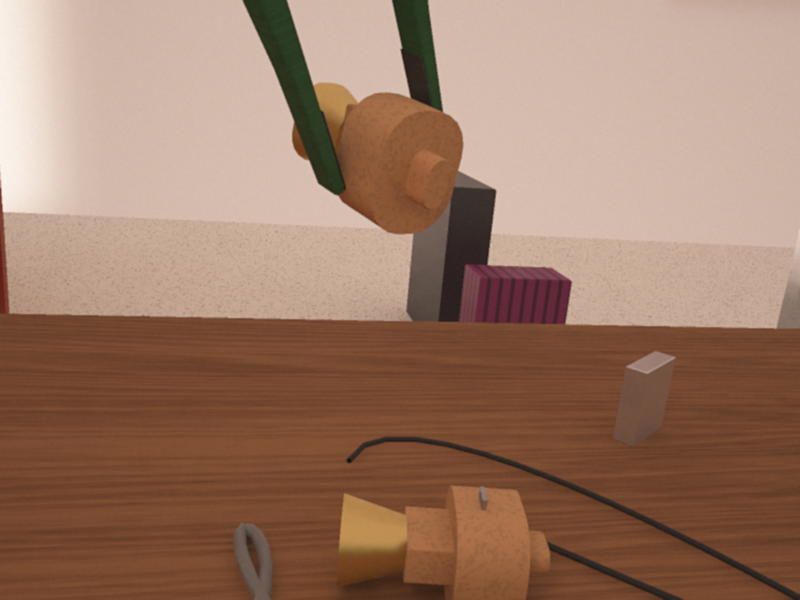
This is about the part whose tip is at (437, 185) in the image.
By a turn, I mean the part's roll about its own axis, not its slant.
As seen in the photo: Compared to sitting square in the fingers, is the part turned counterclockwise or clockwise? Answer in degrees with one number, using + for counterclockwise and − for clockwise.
-32

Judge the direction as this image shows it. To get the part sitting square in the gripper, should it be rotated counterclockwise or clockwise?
Counterclockwise

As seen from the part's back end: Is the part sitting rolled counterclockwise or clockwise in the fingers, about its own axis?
Counterclockwise

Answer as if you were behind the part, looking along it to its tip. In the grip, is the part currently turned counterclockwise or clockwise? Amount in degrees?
32 deg counterclockwise
